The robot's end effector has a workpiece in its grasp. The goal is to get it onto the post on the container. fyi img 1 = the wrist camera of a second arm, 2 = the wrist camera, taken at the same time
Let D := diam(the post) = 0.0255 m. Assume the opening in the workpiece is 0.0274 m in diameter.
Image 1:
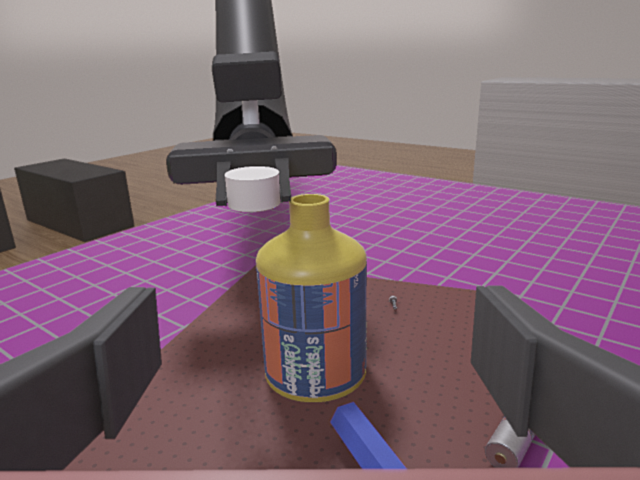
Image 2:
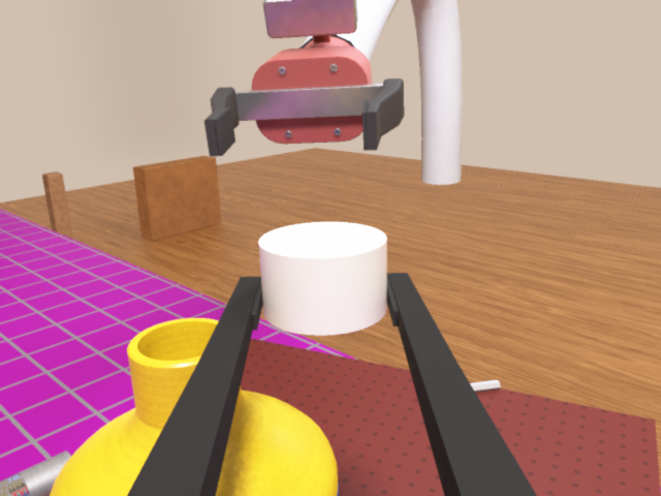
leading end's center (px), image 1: (254, 203)
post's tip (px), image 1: (309, 199)
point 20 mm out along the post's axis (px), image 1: (308, 168)
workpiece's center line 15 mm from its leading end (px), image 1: (252, 179)
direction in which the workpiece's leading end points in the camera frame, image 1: [0.02, 0.93, 0.37]
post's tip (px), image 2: (182, 339)
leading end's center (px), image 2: (325, 309)
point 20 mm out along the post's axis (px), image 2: (173, 260)
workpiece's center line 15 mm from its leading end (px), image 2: (323, 253)
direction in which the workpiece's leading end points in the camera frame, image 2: [0.03, 0.96, 0.29]
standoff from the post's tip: 0.2 cm
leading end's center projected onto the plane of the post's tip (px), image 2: (325, 317)
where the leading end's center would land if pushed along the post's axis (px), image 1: (254, 207)
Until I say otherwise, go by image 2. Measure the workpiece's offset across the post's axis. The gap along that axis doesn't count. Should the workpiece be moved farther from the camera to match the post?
No
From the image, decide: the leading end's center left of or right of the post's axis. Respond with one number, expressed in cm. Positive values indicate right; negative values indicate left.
+3.5
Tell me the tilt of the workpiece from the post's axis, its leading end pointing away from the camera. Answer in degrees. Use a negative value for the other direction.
-0.7
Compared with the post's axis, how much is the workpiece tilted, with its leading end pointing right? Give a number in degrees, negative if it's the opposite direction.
+0.1
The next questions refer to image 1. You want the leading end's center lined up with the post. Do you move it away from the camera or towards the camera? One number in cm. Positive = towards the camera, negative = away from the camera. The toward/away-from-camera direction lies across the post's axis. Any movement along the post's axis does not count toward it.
-1.1
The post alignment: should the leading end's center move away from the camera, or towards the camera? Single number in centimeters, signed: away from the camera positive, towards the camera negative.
+1.1
